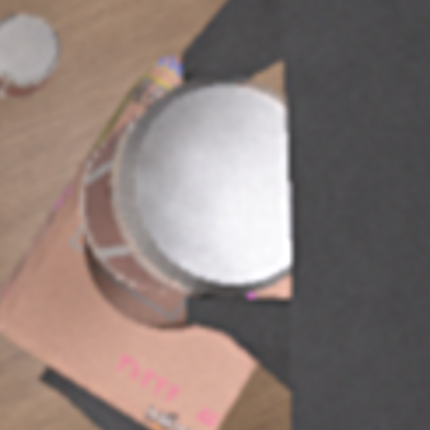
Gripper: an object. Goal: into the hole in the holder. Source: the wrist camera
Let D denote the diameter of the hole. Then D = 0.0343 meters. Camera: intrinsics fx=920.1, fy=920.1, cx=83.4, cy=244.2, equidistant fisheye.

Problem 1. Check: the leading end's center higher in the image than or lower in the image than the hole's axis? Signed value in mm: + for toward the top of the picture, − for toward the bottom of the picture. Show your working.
Leading end at (164, 205), hole at (171, 241)
Gap along the axis ≈ 2.8 mm
Pushed straight in, it lands at (161, 206)
Its miss has a component of 34.7 px toward the top of the picture
Scale that way ≈ 5.22 px/mm
Offset = 34.7 / 5.22 = 6.6 mm
So: 6.6
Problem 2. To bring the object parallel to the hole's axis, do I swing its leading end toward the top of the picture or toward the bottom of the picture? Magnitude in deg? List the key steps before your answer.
Leading end at (164, 205)
30 mm back along its center line: (210, 190)
If it were straight, that would be at (210, 190)
The difference has a component of 0.1 px toward the top of the picture
At about 6.36 px/mm, that's 0.1 / 6.36 = 0.0 mm
Its rear end leans asin(0.0 / 30) = 0° that way
So: 0 degrees
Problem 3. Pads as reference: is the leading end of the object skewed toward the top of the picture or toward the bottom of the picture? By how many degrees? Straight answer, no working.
0 degrees
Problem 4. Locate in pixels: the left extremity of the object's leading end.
(89, 204)
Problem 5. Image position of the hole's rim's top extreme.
(171, 152)
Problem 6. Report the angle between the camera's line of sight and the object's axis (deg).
14 degrees
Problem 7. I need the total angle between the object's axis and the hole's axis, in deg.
0 degrees
